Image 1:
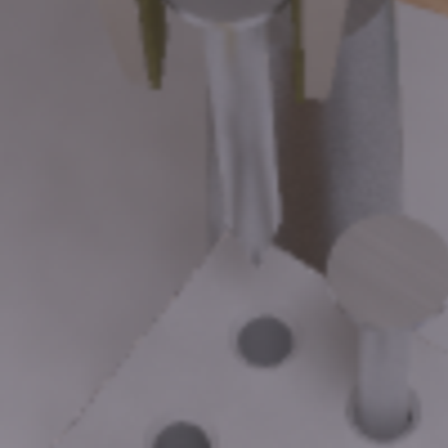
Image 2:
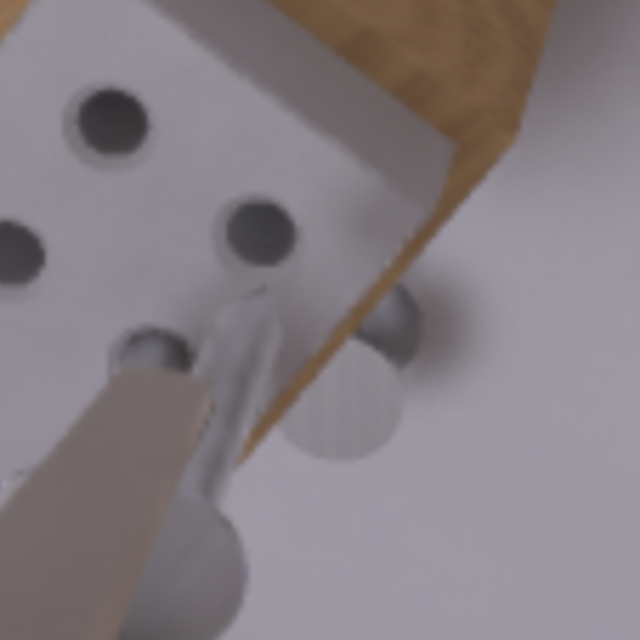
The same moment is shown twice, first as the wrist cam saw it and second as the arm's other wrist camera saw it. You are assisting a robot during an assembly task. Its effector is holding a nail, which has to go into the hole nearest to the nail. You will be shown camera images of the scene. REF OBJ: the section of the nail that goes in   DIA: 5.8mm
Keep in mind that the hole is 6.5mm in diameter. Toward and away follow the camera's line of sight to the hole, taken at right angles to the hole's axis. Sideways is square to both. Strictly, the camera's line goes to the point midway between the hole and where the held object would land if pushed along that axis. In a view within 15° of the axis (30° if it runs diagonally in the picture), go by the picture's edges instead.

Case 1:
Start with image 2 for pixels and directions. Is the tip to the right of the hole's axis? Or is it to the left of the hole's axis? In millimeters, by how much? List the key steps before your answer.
Tip at [263, 290], hole at [258, 238]
Gap along the axis ≈ 11.2 mm
Pushed straight in, it lands at [289, 237]
Its miss has a component of 27.0 px right
Scale that way ≈ 11.22 px/mm
Offset = 27.0 / 11.22 = 2.4 mm
=> 2.4 mm right
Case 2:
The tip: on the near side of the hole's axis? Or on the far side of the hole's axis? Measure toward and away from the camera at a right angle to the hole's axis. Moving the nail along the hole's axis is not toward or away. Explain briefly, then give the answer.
Image 2: tip at [263, 290], hole at [258, 238]
Image 1: tip at [258, 263], hole at [265, 336]
Let g be the gap along the axis, d the offset away from image 2's camera, and s the offset to the right in image 2
s ≈ 2.4 mm
In image 2 it looks 3.7 mm out along the axis: 0.45 g + 0.89 d - 0.01 s = 3.7
In image 1 it looks 7.9 mm out along the axis: 0.48 g - 0.4 d + 0.78 s = 7.9
Solving: g = 11.3 mm, d = -1.5 mm
=> Near side
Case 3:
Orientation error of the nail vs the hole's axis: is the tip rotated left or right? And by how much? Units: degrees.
2° left
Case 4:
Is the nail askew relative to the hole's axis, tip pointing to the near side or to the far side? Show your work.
If it were straight, the nail would be seen about 28° from end-on
It's seen about 26° from end-on
Its tail end leans 28 - 26 = 2° to the near side, so its tip points to the far side
=> Far side
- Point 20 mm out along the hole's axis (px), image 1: [258, 242]
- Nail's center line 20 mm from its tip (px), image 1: [246, 149]
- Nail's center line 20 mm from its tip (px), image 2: [221, 397]
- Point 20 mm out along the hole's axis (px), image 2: [207, 338]
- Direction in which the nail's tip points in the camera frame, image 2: [0.03, -0.24, 0.97]
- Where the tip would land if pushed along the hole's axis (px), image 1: [261, 314]
